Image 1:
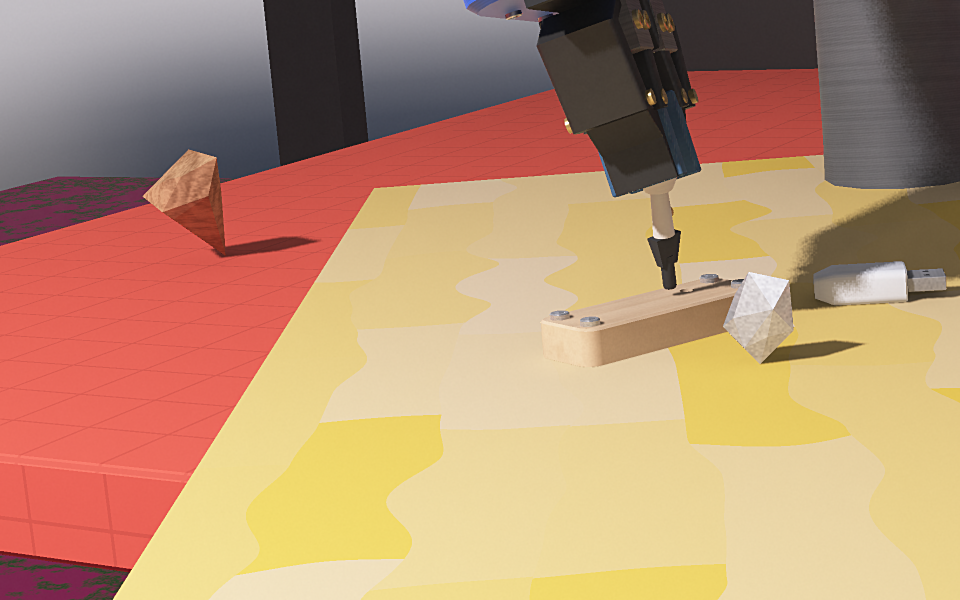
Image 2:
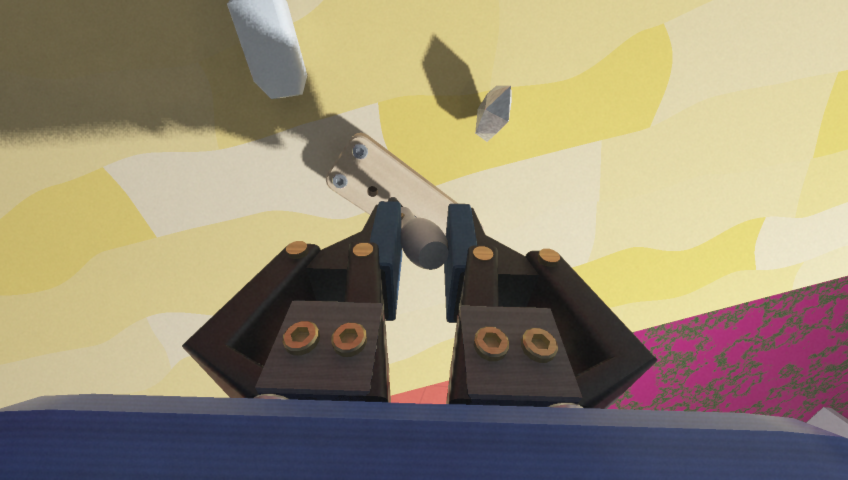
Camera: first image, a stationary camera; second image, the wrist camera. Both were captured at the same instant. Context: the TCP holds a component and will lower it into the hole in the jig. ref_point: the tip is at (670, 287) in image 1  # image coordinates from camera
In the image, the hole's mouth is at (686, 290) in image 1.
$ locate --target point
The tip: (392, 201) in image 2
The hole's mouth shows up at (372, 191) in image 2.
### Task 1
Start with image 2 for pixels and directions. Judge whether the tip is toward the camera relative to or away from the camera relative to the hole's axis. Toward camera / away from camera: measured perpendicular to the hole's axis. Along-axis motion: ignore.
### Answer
Away
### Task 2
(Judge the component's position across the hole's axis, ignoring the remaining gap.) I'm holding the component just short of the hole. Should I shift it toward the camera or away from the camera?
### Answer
I should shift it toward the camera.
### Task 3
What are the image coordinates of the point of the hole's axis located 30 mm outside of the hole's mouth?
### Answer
(369, 217)
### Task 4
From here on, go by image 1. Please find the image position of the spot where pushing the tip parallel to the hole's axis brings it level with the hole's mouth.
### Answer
(670, 296)
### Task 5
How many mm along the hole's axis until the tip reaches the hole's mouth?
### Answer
2.7 mm
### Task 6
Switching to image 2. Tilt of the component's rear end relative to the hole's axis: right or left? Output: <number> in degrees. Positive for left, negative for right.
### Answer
-11
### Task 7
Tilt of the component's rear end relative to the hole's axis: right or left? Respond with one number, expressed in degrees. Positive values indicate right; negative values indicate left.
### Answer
11
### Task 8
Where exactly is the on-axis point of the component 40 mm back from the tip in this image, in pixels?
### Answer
(422, 241)
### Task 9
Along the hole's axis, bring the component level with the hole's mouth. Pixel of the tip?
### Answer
(392, 199)
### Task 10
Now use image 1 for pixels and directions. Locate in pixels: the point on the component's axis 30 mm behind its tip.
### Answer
(659, 195)
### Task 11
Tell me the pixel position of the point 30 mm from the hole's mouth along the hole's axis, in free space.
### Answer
(680, 194)
